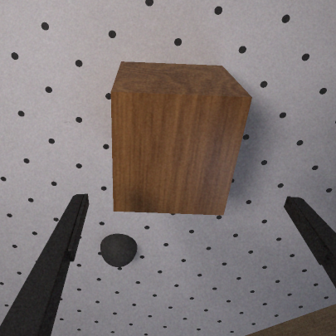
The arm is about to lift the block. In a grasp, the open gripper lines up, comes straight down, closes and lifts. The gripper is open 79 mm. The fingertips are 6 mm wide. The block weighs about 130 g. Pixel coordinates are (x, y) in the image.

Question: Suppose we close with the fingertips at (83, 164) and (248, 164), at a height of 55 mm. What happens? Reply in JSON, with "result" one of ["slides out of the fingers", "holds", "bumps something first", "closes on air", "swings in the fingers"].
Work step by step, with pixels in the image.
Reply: Way in: clear.
Between the pads: nothing. They close 3 mm short of it.
Answer: {"result": "closes on air"}
